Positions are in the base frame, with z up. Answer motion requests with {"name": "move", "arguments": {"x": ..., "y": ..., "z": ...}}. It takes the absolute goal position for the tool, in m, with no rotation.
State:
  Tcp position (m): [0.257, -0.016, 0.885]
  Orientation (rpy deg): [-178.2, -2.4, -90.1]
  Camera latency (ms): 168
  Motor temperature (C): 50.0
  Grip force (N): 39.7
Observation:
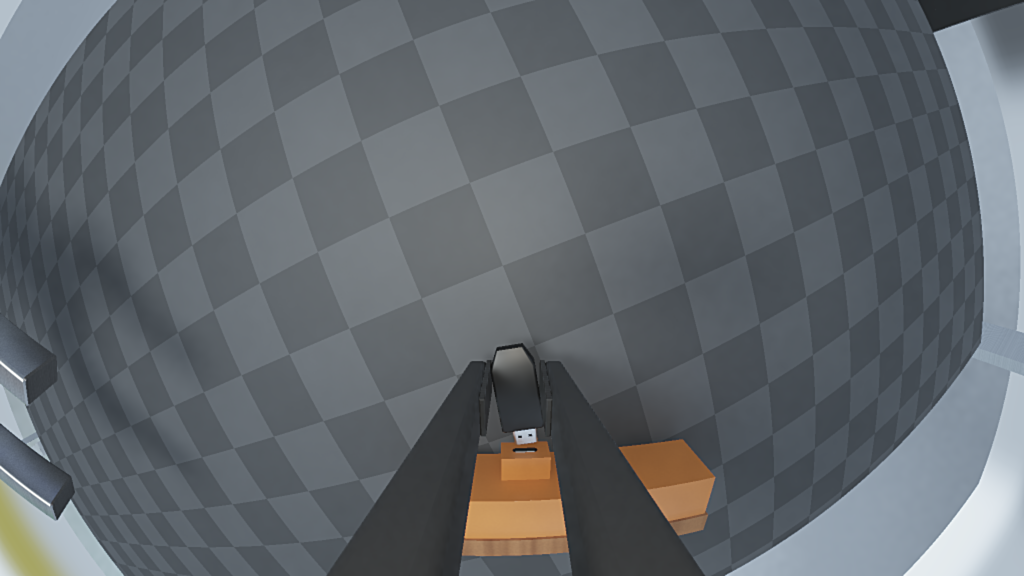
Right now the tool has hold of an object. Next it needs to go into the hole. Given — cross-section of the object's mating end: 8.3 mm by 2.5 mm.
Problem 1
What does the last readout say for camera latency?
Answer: 168 ms
